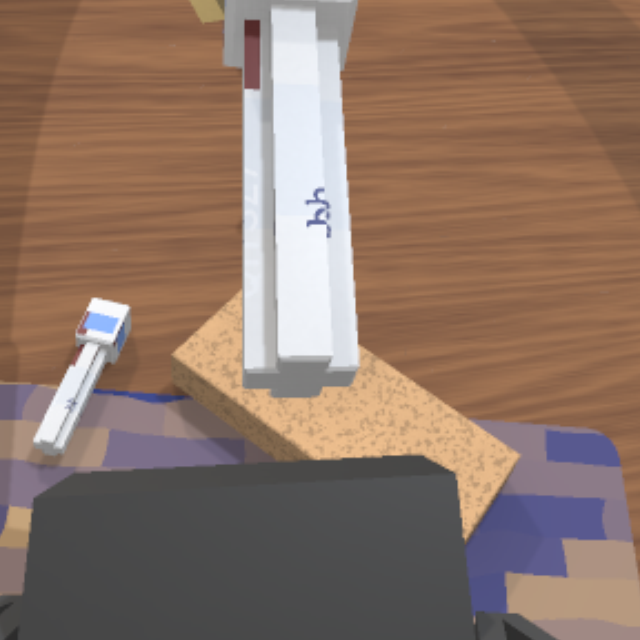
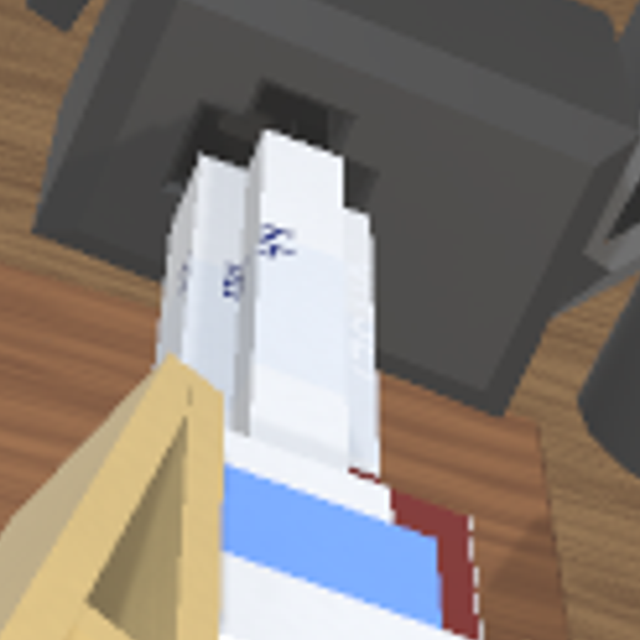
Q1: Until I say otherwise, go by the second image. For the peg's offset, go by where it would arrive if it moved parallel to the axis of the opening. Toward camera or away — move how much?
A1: 1.4 mm away from the camera.
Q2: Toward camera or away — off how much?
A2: 1.4 mm toward the camera.
